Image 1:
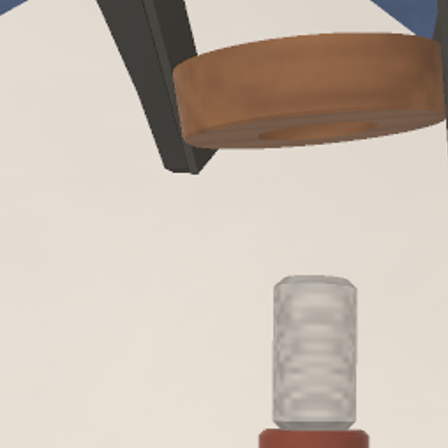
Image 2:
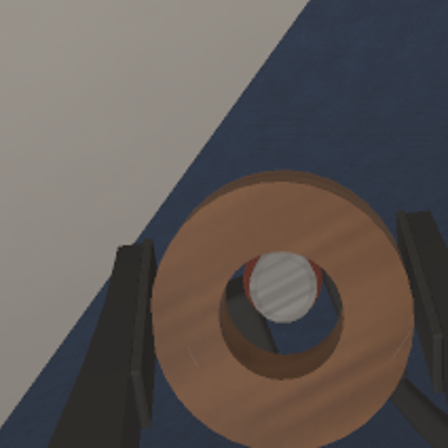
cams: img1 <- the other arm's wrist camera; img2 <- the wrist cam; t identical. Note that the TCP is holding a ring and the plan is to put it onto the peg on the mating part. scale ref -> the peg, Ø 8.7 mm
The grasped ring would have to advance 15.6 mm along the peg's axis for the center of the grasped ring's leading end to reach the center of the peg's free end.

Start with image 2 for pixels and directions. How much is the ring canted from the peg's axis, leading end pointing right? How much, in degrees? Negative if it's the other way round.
3

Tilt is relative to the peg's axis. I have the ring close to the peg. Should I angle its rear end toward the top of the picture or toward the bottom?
Top

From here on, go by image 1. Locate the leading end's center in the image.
[319, 131]

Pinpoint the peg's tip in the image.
[315, 280]

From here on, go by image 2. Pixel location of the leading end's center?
[284, 294]

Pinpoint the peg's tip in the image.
[283, 287]

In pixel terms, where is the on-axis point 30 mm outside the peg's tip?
[285, 312]

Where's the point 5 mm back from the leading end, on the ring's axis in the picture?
[281, 310]

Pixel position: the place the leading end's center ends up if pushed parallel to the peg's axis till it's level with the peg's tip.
[283, 283]

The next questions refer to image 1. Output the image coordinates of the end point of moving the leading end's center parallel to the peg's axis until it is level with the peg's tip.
[317, 280]

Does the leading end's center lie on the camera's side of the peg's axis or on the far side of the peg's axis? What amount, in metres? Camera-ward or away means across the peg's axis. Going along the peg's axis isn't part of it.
0.0004 m to the far side
